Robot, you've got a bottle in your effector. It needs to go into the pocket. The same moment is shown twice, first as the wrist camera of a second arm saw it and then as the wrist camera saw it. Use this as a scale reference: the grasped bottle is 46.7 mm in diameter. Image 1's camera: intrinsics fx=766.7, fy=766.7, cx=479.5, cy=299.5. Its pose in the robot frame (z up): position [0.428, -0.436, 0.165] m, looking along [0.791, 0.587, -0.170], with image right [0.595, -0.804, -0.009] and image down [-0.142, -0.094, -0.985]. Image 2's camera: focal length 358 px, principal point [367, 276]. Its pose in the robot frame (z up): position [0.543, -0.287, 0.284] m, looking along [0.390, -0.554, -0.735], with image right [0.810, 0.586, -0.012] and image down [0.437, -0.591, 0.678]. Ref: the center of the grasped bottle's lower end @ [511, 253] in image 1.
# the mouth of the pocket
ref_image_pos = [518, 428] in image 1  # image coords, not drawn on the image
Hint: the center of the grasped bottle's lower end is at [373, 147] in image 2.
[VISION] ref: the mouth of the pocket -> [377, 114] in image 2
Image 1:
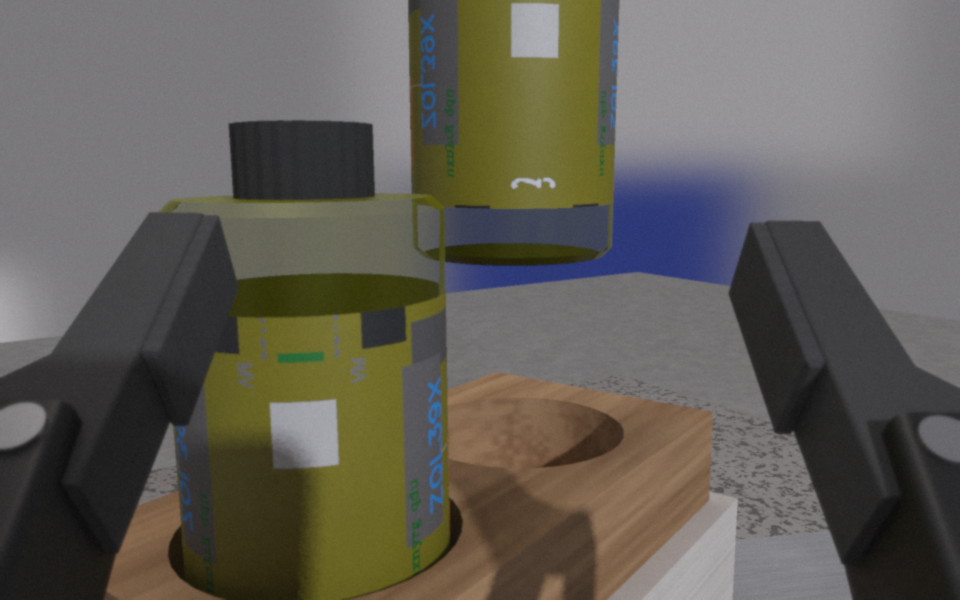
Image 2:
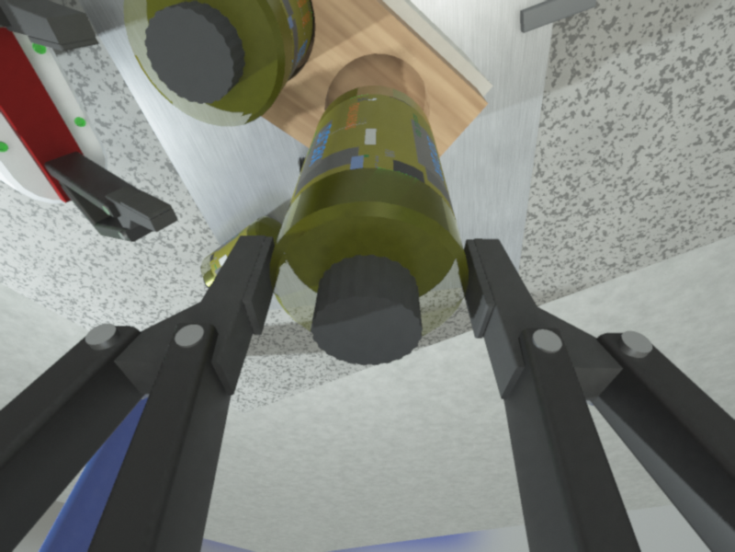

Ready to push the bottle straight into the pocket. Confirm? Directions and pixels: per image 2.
Yes. It's lined up and straight, so slide it straight in.
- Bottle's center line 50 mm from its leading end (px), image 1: [512, 32]
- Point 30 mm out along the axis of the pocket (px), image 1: [518, 309]
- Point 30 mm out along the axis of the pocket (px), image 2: [377, 138]
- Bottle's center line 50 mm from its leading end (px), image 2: [371, 219]
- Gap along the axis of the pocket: 44 mm
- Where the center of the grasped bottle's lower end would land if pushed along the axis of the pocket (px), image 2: [373, 110]
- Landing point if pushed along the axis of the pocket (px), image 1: [512, 430]
